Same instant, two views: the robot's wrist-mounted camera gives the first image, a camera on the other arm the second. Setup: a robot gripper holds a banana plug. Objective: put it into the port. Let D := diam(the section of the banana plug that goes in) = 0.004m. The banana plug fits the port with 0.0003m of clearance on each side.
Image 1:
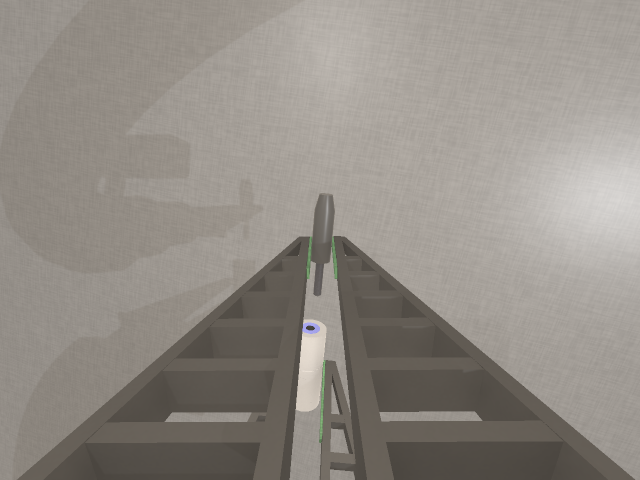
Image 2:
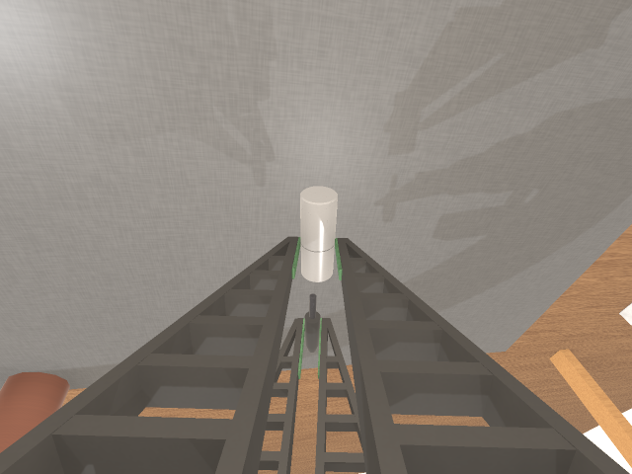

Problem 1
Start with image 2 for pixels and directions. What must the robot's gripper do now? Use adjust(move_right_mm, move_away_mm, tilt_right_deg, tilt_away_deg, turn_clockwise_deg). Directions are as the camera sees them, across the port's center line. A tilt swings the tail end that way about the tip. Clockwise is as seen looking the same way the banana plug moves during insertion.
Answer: adjust(1.9, -0.3, 0, 0, 0)
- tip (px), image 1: (317, 294)
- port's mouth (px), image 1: (310, 328)
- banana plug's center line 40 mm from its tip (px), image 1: (324, 214)
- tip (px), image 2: (312, 295)
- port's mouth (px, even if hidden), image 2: (317, 271)
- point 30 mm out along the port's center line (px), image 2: (316, 310)
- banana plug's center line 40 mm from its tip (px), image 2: (312, 339)
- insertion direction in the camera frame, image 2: [0.02, -0.81, -0.59]
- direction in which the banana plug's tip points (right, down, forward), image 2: [0.02, -0.81, -0.59]
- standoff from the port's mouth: 18 mm
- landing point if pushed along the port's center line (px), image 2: (313, 270)
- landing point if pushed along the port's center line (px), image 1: (314, 328)

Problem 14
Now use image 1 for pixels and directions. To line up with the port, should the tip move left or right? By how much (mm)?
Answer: left, 2 mm

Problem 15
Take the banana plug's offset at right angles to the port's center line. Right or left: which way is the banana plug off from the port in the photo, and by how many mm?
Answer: Right, 2 mm
